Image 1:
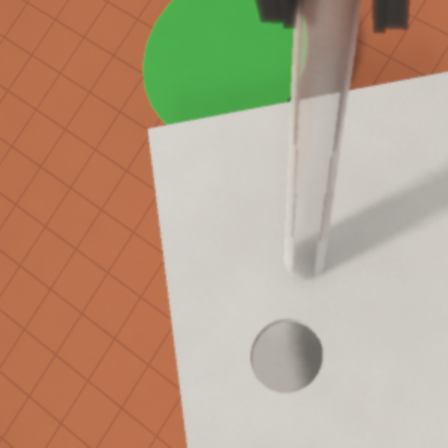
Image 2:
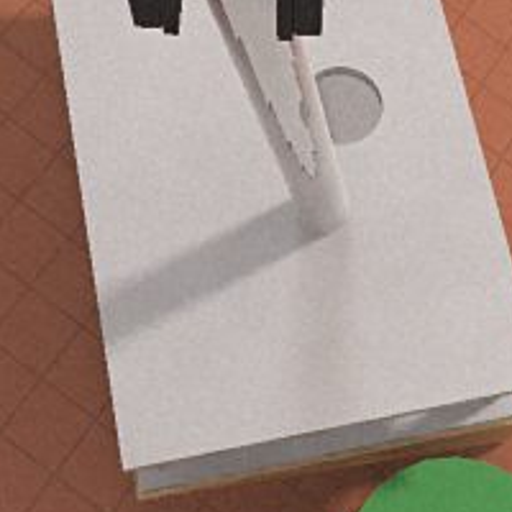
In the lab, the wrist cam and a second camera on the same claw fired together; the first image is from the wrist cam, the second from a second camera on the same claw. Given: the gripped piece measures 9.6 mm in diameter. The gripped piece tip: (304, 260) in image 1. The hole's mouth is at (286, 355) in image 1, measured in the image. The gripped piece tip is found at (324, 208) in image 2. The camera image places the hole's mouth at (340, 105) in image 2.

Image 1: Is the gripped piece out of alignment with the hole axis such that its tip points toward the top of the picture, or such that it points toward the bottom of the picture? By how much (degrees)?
Down, 5°
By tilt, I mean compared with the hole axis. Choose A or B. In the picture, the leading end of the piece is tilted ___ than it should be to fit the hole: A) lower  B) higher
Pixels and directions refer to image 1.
A
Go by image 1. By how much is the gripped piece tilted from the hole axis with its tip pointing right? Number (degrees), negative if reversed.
-6
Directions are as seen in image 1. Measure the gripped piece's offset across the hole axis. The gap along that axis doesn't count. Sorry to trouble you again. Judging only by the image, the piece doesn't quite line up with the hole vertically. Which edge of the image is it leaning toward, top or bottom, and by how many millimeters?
Top, 21.7 mm
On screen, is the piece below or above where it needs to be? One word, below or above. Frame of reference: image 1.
above
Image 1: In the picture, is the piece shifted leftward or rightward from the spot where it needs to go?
It's shifted rightward.
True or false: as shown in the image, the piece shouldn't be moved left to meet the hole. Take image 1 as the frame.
False
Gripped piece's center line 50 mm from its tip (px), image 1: (312, 178)
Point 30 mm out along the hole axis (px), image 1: (274, 332)
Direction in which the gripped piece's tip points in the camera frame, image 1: [-0.07, 0.49, 0.87]
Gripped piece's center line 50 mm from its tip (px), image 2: (300, 140)
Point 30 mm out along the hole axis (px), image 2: (345, 42)
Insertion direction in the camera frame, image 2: [0.02, 0.41, 0.91]
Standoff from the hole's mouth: 0.8 mm
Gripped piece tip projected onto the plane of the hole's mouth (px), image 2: (324, 209)
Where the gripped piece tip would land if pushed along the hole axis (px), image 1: (304, 261)
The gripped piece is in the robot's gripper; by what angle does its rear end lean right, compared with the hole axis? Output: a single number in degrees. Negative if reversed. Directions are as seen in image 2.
-5
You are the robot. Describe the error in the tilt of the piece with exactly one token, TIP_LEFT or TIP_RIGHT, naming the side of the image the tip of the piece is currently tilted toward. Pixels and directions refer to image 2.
TIP_RIGHT
